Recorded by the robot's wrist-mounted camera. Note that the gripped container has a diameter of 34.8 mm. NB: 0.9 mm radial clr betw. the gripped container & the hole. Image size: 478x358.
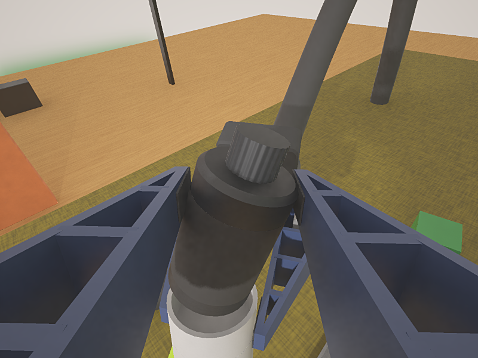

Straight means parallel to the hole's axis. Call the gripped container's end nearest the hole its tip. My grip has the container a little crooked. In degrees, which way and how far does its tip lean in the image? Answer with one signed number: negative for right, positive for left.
15°
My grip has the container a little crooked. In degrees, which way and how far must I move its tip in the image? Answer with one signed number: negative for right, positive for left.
-15°
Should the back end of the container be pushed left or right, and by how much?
Left, 15°
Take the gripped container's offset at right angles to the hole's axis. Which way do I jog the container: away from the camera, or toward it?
away
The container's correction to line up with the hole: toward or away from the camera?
Away
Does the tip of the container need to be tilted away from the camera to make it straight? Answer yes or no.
no
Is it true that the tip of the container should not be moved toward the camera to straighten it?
No
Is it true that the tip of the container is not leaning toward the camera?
Yes
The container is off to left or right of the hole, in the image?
Left
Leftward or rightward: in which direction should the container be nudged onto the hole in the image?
Rightward
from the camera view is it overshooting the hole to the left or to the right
to the left
